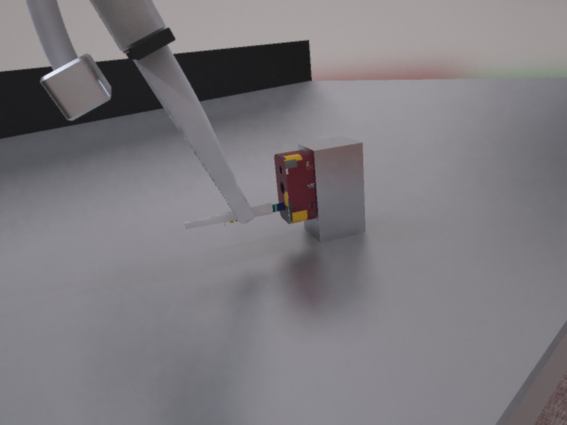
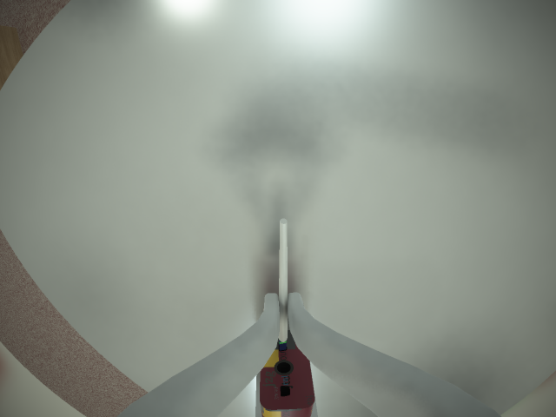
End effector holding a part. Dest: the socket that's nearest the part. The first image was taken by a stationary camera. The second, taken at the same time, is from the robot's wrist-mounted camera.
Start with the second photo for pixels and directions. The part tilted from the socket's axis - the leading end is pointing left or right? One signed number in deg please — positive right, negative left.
0
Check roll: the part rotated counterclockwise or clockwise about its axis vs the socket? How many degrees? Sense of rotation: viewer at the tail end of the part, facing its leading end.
Can't tell exactly from this view: probably between 12 degrees clockwise and 18 degrees counterclockwise. I'd look again from closer, or from another side.
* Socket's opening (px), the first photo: x=284, y=205
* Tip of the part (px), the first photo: x=283, y=205
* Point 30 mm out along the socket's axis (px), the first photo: x=240, y=214
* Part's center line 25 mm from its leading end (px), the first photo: x=247, y=213
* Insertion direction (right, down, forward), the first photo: [0.94, -0.19, 0.28]
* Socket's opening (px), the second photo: x=282, y=346
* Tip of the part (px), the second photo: x=282, y=346
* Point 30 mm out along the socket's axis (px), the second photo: x=283, y=302
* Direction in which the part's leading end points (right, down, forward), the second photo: [0.01, 0.93, 0.37]
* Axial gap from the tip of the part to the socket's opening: 0.1 mm
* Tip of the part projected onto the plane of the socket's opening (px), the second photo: x=282, y=346
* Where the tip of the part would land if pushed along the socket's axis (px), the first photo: x=284, y=205
